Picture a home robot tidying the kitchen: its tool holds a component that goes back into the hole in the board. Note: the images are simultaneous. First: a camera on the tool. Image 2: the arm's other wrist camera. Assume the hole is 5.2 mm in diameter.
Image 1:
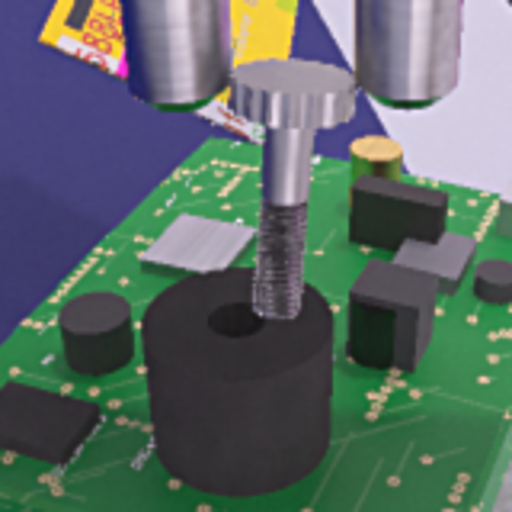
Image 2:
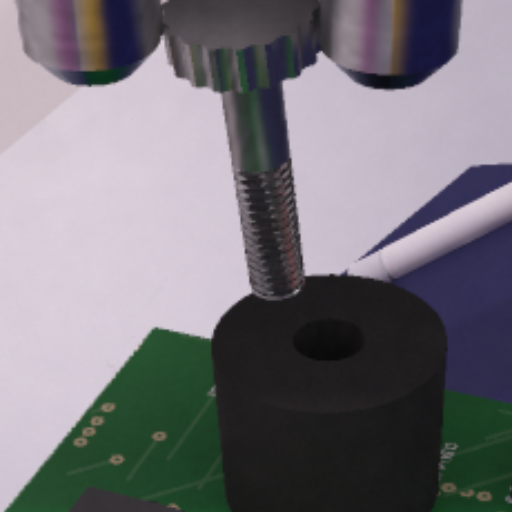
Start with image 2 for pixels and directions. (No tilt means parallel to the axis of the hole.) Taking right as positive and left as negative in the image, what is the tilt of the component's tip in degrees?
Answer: 4°
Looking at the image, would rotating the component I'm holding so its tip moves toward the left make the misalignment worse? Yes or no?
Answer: No
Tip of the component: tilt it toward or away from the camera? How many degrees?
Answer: Toward, 6°
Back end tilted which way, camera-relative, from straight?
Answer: Toward the camera.
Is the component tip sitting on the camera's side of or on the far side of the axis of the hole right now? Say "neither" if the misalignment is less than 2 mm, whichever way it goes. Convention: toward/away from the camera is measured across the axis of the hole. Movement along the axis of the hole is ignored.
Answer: far side
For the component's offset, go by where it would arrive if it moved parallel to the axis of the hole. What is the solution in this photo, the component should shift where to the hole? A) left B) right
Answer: B
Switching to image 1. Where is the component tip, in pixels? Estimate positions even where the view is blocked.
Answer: [276, 309]
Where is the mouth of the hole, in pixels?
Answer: [237, 319]
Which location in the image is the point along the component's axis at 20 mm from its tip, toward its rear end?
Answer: [293, 79]
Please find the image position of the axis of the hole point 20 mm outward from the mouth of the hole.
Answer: [229, 110]
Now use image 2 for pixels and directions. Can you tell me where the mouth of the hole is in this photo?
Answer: [328, 339]
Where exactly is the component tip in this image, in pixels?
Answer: [278, 284]
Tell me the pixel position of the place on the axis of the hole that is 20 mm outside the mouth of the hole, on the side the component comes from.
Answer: [323, 58]
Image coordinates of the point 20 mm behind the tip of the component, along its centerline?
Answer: [241, 9]
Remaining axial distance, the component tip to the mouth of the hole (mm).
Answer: 3.0 mm
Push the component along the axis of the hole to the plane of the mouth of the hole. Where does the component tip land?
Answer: [279, 320]
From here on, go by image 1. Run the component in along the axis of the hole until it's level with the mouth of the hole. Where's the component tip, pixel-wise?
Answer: [277, 337]
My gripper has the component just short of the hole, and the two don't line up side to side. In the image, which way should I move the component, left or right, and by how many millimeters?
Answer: Left, 3.4 mm
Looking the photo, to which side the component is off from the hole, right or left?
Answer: Right
